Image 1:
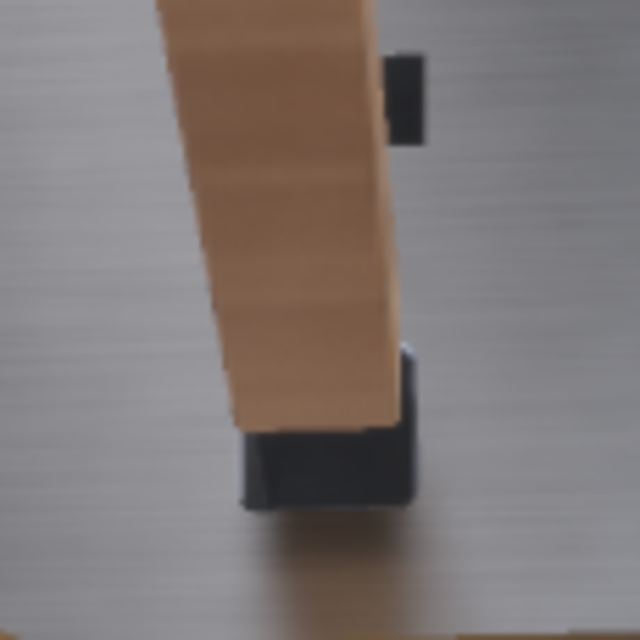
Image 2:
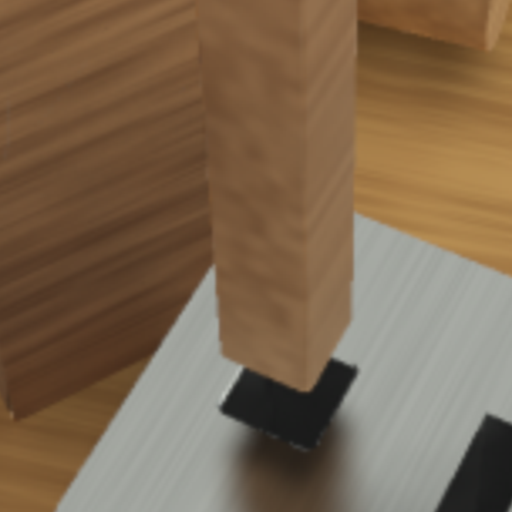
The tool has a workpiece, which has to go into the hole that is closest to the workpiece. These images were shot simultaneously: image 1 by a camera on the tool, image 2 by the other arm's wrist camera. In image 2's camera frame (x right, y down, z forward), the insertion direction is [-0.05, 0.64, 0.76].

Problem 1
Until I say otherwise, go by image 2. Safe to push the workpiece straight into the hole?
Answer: Yes. It's lined up and straight, so guide it straight in.
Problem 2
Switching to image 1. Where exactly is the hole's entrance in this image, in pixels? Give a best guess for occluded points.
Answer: (327, 426)
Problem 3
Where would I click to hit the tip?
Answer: (317, 356)
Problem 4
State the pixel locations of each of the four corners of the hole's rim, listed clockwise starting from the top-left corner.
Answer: (242, 351), (412, 345), (414, 503), (241, 508)
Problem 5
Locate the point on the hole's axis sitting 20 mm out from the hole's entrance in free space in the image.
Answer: (298, 218)
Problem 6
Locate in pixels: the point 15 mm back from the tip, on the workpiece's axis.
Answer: (295, 192)
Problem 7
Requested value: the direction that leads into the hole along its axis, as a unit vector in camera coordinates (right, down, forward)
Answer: [0.13, 0.35, 0.93]
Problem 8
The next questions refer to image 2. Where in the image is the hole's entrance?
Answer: (288, 387)
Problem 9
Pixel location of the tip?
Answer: (287, 337)
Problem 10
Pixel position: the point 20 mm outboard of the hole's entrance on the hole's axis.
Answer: (284, 239)
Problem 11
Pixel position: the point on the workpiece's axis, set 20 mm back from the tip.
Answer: (282, 179)
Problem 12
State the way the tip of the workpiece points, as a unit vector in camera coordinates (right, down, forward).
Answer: [-0.05, 0.64, 0.77]
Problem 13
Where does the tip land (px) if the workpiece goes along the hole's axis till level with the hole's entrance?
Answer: (288, 387)
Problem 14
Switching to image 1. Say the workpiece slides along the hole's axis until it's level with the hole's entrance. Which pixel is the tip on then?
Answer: (327, 426)
